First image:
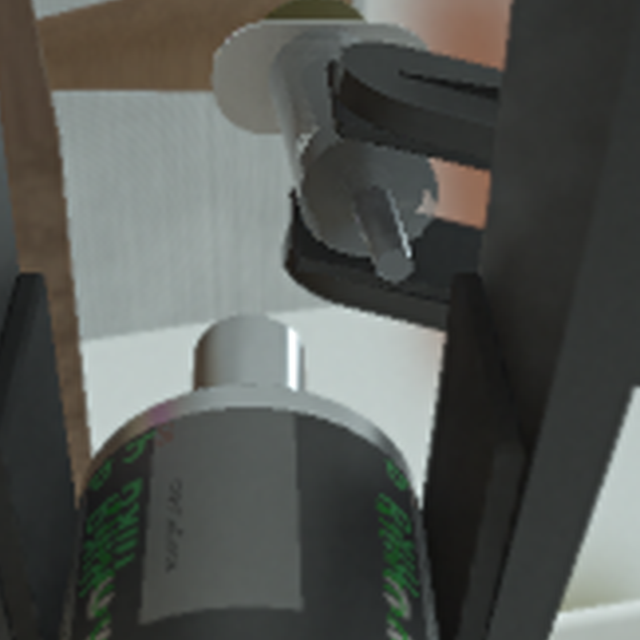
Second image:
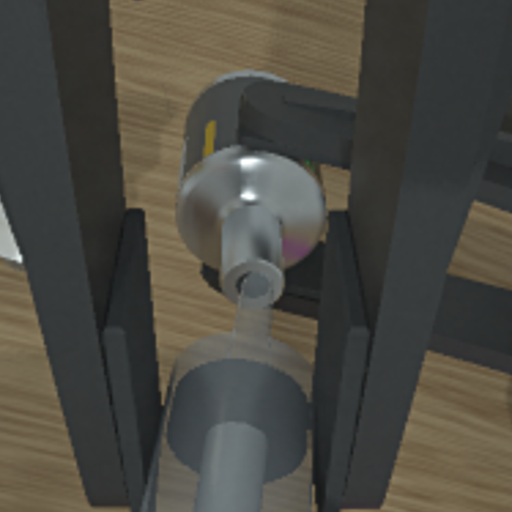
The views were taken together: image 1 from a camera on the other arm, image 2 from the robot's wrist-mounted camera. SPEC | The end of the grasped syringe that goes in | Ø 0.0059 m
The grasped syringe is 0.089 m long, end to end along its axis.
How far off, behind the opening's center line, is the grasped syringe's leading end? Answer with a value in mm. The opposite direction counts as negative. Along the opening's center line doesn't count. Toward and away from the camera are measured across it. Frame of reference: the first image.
5.8

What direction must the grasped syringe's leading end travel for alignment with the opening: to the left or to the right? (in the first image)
left

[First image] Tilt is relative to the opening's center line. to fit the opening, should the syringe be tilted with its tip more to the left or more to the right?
left
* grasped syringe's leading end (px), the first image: (394, 265)
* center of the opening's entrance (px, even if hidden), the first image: (248, 356)
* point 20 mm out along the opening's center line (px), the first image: (248, 256)
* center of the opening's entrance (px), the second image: (252, 285)
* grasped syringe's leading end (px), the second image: (258, 284)
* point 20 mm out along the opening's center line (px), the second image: (254, 356)
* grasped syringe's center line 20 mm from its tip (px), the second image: (245, 378)
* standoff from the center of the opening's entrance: 24.2 mm
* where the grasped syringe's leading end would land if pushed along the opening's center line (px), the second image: (256, 201)
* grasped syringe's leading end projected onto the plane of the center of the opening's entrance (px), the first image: (414, 385)

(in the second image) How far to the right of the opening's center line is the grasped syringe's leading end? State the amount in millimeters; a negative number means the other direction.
1.1

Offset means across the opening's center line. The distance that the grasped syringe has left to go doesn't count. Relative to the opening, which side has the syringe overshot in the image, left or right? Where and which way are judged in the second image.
Right
